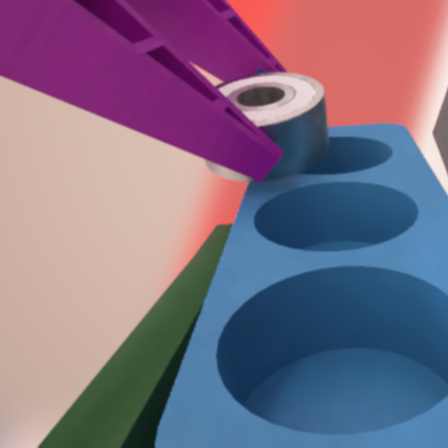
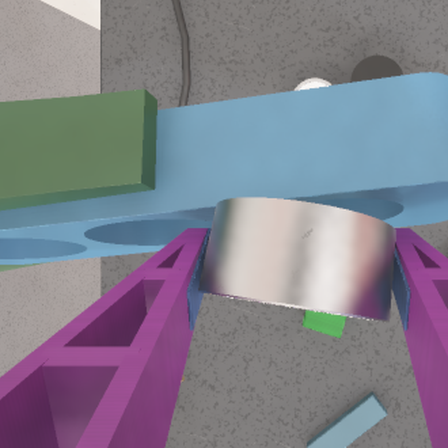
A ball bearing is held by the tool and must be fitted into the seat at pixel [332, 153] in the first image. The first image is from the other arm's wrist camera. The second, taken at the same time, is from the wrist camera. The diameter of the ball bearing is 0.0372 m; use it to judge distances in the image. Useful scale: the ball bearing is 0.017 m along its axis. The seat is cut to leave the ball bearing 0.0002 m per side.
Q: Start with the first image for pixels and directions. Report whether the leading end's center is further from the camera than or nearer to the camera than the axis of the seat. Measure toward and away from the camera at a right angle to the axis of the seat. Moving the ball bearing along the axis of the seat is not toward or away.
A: nearer
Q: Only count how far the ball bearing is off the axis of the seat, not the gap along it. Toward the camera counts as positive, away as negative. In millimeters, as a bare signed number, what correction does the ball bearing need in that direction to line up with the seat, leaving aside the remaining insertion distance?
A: -2
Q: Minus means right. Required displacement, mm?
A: -19 mm
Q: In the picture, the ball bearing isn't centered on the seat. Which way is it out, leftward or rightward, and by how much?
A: Leftward, 19 mm
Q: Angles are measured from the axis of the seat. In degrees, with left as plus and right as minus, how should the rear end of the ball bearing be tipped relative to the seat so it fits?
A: -2°
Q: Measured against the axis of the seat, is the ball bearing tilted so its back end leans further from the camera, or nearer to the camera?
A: nearer
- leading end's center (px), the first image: (267, 147)
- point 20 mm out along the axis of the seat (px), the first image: (328, 90)
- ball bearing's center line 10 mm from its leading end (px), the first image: (263, 117)
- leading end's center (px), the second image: (305, 221)
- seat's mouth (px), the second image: (327, 216)
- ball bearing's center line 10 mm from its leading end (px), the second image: (298, 270)
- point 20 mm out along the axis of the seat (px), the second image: (335, 302)
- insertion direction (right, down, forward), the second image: [-0.07, -0.92, 0.38]
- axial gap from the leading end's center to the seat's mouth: 4 mm
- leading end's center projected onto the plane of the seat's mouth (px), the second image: (303, 201)
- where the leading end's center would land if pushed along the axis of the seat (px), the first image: (268, 160)
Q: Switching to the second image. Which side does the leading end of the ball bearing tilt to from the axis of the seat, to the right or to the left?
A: right
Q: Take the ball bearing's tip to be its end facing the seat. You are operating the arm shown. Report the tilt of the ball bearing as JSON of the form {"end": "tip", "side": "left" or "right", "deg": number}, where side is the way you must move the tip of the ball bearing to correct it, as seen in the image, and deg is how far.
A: {"end": "tip", "side": "left", "deg": 13}
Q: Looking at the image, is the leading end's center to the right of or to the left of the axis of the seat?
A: left
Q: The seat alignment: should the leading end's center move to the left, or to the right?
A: right
